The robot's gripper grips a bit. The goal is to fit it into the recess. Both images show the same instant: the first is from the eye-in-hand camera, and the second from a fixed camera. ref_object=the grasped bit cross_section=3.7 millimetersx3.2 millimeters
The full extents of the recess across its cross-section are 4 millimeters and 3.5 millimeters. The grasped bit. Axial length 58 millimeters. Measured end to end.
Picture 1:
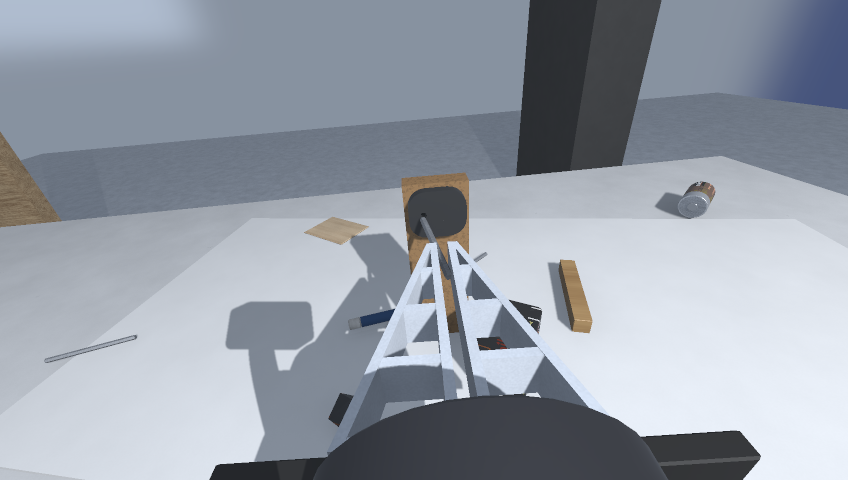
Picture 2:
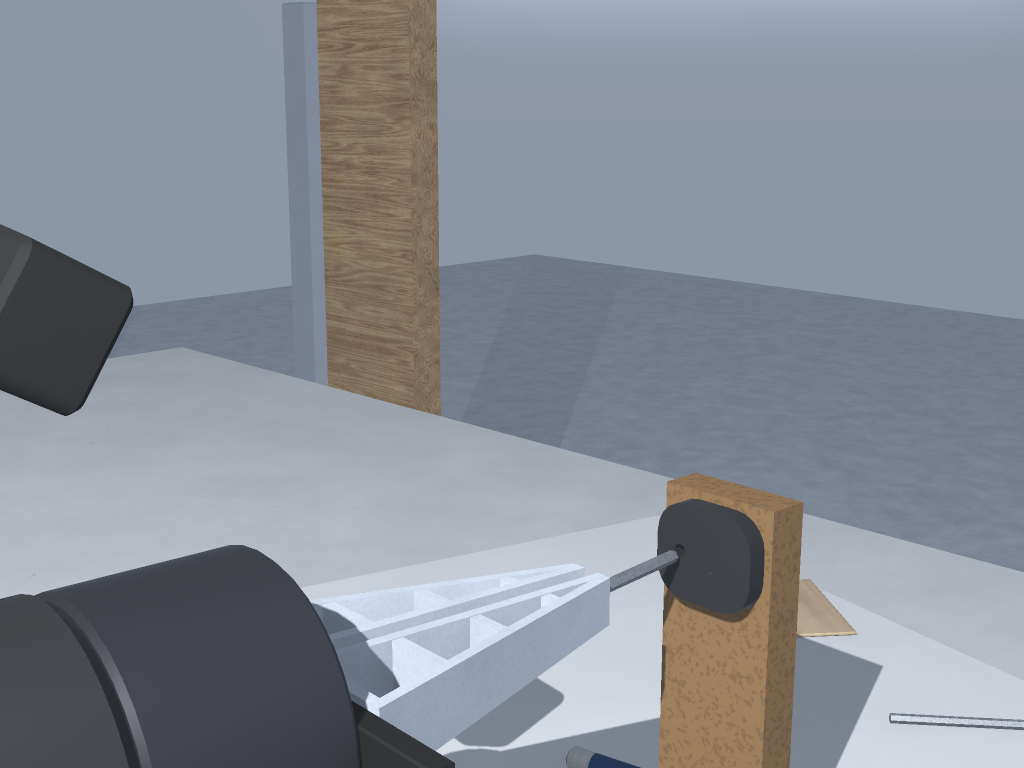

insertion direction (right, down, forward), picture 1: [-0.06, -0.50, 0.86]
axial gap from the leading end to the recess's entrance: 2.1 mm
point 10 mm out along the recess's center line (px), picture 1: (424, 223)
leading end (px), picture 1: (423, 219)
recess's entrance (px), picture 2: (679, 550)
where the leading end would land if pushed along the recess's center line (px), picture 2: (678, 554)
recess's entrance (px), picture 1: (423, 215)
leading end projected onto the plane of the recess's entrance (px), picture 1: (422, 217)
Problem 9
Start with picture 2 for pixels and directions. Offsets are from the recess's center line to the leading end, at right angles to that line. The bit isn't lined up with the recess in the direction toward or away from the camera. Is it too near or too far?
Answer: Too far
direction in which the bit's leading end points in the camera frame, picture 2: [0.64, -0.16, 0.75]
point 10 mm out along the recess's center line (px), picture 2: (656, 558)
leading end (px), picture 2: (673, 556)
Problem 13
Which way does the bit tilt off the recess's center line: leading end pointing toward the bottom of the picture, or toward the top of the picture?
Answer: up
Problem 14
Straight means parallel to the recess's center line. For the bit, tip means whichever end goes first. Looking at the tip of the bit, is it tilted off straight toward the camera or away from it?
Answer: Away
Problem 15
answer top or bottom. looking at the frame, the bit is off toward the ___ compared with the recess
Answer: bottom
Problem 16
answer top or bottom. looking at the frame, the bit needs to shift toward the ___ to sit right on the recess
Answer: top
